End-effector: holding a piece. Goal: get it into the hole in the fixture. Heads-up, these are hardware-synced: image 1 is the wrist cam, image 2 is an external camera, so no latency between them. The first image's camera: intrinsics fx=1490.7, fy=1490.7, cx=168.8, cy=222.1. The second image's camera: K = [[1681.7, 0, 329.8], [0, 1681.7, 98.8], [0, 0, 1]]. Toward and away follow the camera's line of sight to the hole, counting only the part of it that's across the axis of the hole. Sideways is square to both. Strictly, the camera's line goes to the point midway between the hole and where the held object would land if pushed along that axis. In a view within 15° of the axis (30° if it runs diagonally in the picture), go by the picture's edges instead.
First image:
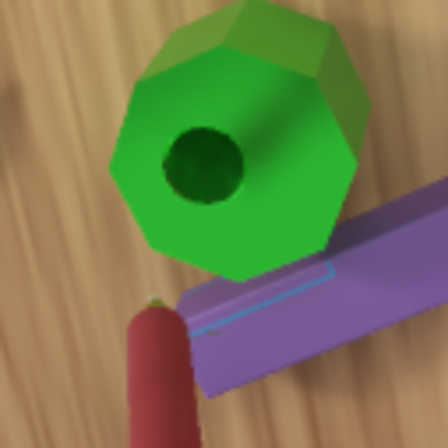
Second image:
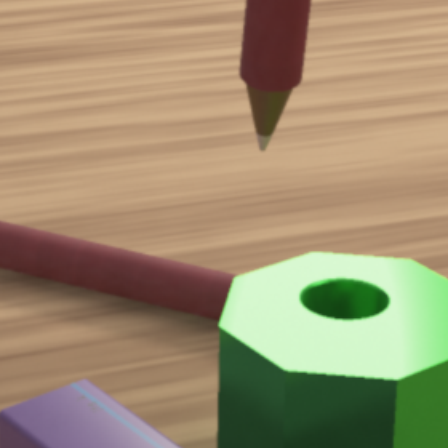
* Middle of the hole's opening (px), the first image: (205, 167)
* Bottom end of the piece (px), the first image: (154, 297)
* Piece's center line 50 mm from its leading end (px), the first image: (164, 434)
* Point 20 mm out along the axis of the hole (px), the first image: (186, 204)
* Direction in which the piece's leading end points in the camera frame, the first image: [-0.04, -0.36, 0.93]
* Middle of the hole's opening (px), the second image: (344, 298)
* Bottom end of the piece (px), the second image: (262, 149)
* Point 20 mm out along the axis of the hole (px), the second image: (349, 197)
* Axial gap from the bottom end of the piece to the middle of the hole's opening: 28.2 mm
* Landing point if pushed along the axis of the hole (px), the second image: (258, 293)
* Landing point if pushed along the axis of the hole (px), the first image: (183, 237)
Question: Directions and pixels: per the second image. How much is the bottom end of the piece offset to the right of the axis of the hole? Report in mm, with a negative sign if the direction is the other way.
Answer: -15.6
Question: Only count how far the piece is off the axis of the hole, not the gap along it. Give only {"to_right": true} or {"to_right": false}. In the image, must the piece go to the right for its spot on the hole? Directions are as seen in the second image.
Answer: {"to_right": true}
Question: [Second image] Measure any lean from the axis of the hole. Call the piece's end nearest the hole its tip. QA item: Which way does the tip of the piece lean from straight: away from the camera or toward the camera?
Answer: The tip leans 13° away from the camera.
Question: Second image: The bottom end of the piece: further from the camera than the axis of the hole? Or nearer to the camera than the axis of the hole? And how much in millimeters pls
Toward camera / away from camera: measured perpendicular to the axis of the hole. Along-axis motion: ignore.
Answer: Further, 0.9 mm
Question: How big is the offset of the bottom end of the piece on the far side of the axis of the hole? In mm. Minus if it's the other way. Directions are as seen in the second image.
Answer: 0.9
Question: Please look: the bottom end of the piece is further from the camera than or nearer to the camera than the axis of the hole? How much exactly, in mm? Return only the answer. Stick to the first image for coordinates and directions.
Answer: Further, 15.5 mm
